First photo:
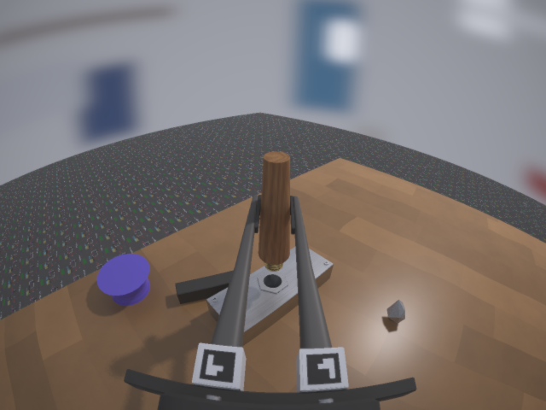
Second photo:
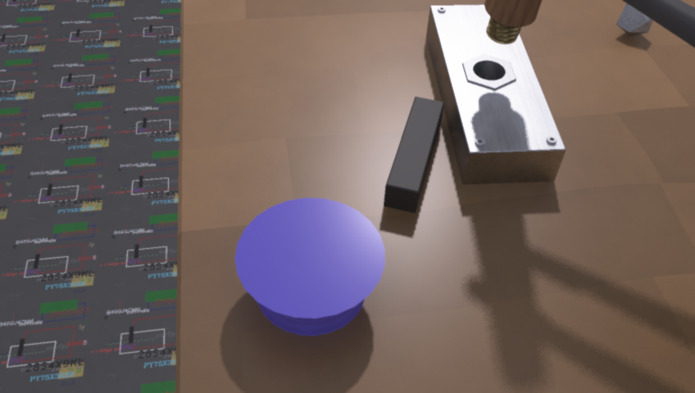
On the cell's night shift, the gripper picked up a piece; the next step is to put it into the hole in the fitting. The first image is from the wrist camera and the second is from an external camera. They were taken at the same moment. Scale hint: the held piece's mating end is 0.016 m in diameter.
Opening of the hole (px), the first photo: x=272, y=280
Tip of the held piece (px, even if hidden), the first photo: x=273, y=264
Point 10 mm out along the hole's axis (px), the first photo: x=273, y=273
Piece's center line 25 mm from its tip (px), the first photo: x=274, y=243
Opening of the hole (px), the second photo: x=489, y=70
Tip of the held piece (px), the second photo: x=501, y=34
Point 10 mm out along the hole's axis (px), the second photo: x=492, y=54
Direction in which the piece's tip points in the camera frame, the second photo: [-0.11, 0.59, 0.80]
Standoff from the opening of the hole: 22.5 mm
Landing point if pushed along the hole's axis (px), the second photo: x=492, y=71
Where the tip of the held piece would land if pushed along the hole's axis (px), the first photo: x=272, y=282
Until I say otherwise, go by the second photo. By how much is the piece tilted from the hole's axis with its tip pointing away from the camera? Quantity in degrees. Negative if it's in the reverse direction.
4
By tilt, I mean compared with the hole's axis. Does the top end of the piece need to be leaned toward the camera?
No
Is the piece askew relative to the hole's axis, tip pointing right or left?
Left
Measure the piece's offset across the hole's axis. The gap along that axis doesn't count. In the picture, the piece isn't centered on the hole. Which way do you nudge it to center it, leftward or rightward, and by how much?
Leftward, 1.9 mm
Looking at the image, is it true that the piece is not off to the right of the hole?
No
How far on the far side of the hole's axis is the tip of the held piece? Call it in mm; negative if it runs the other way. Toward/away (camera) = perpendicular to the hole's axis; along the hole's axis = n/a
-0.7
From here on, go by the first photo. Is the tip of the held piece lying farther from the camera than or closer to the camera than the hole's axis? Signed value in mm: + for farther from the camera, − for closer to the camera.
-2.0
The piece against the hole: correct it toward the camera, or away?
away
